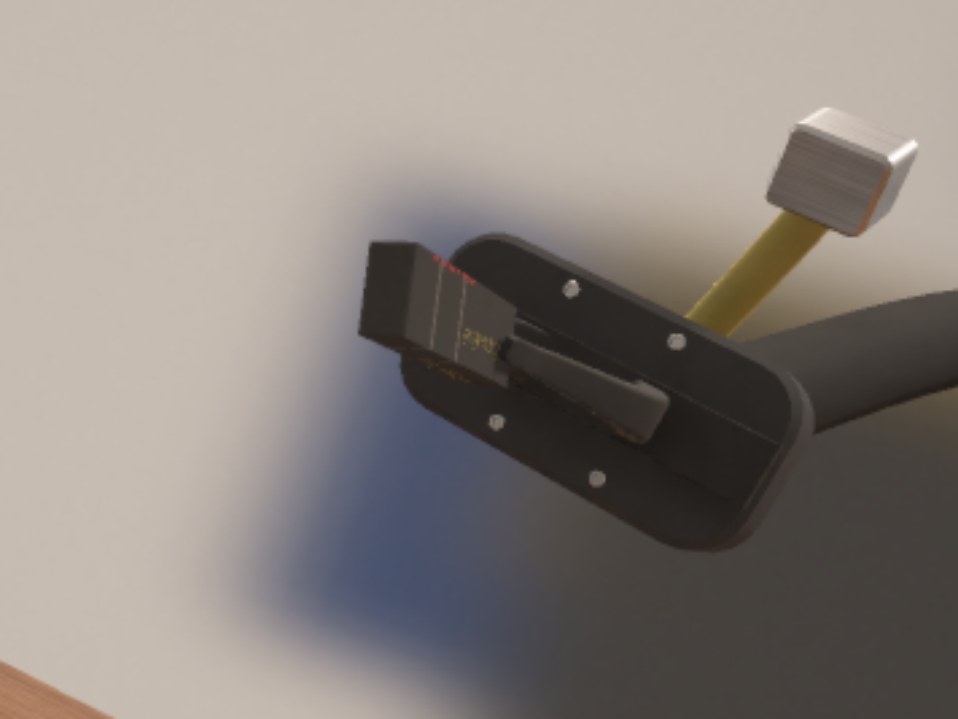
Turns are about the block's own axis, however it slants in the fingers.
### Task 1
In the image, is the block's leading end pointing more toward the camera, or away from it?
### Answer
Toward

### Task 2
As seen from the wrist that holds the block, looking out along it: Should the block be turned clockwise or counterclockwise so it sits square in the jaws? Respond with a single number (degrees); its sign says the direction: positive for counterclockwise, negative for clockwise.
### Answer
23.6

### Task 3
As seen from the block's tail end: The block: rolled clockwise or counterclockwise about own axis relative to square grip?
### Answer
Clockwise
